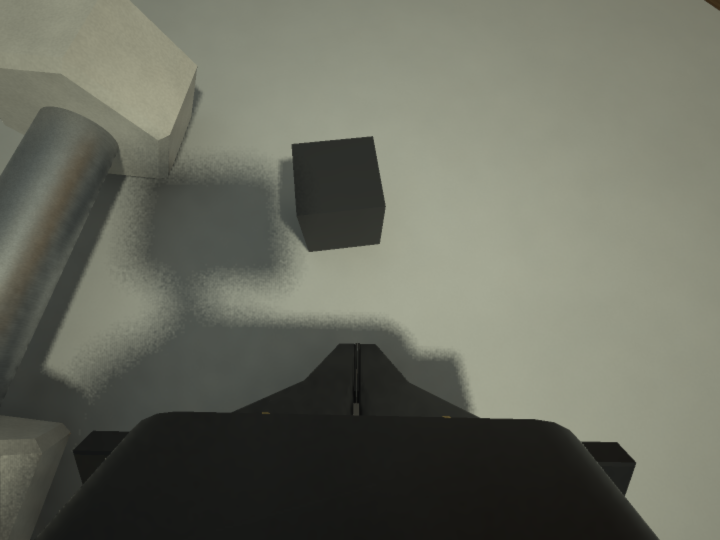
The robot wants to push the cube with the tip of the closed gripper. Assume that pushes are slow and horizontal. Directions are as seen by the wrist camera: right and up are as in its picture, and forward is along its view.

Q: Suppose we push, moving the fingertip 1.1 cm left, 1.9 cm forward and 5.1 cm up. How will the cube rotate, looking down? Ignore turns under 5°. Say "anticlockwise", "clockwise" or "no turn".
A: clockwise

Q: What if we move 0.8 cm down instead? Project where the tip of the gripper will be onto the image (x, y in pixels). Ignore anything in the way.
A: (357, 371)
